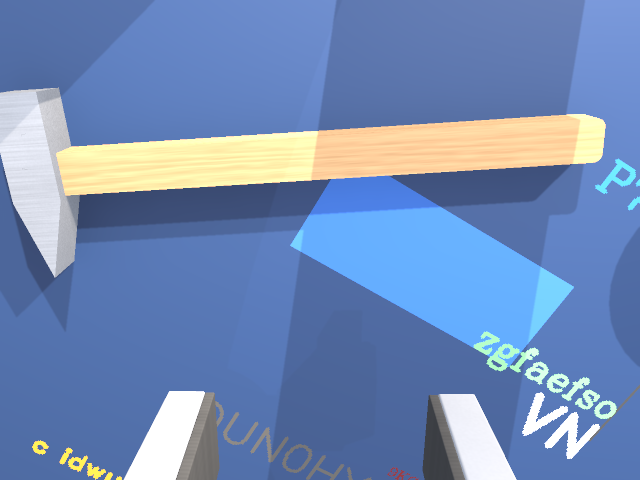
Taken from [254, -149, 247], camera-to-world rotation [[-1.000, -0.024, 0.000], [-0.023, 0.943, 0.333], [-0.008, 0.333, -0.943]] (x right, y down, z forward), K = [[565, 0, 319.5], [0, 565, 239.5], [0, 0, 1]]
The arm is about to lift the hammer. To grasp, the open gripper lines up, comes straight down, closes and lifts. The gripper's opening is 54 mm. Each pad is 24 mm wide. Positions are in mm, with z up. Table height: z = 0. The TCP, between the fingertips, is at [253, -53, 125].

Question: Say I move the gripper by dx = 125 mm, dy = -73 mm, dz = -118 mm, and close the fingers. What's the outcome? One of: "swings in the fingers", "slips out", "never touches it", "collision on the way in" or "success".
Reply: success

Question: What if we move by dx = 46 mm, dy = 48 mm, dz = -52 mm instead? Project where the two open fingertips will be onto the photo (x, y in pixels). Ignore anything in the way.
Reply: [124, 444] and [268, 446]

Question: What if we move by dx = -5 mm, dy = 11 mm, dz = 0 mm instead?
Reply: [237, 465] and [439, 467]

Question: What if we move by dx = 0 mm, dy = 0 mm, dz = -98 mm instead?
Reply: [258, 279] and [386, 281]
